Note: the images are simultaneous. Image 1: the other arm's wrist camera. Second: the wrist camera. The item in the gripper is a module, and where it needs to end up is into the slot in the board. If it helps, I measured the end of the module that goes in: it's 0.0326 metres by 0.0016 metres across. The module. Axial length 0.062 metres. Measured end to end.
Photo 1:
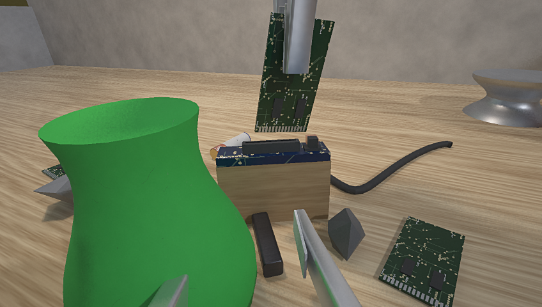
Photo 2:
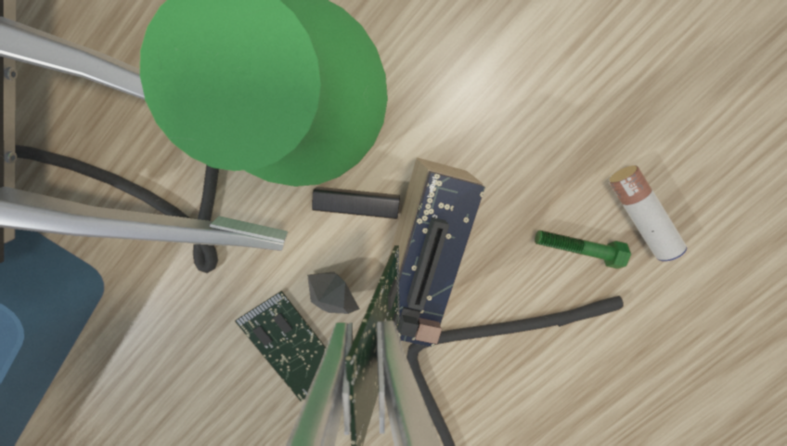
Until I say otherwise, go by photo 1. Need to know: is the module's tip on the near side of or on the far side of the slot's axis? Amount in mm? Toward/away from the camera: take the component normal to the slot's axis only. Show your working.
Photo 1: tip at (281, 131), slot at (270, 141)
Photo 2: tip at (397, 284), slot at (428, 267)
Let g be the gap along the axis, d the offset away from photo 1's camera, and s the offset to the right in photo 1
s ≈ 6.7 mm
In photo 1 it looks 5.5 mm out along the axis: 0.95 g + 0.32 d - 0.01 s = 5.5
In photo 2 it looks -13.2 mm across the axis (right is positive): 0.76 d - 0.65 s = -13.2
Solving: g = 9.8 mm, d = -11.6 mm
Answer: 11.6 mm to the near side
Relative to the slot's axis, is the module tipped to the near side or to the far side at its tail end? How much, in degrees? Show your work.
If it were straight, the module would be seen about 73° from end-on
It's seen about 62° from end-on
Its tail end leans 73 - 62 = 11° to the near side, so its tip points to the far side
Answer: 11 degrees to the near side
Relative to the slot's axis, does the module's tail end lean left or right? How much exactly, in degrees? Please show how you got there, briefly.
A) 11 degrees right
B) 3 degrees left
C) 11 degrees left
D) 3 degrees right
Tip at (281, 131)
30 mm back along its center line: (290, 82)
If it were straight, that would be at (279, 79)
The difference has a component of 10.8 px right
At about 1.84 px/mm, that's 10.8 / 1.84 = 5.9 mm
Its tail end leans asin(5.9 / 30) = 11° that way, so its tip points left
Answer: A
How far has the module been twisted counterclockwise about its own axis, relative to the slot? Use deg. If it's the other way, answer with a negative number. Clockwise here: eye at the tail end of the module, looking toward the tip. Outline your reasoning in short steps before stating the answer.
Across its tip, its midline runs from (254, 132) to (305, 131)
Matched to the slot, that would run from (253, 128) to (307, 134)
So it's rolled about 15° counterclockwise
Answer: 15
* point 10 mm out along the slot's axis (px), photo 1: (270, 126)
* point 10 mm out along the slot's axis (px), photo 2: (432, 277)
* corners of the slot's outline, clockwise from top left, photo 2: (437, 227), (443, 228), (419, 305), (414, 304)
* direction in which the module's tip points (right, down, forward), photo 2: [0.19, -0.39, 0.90]
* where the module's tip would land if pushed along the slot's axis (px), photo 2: (395, 274)
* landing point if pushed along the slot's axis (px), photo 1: (281, 147)
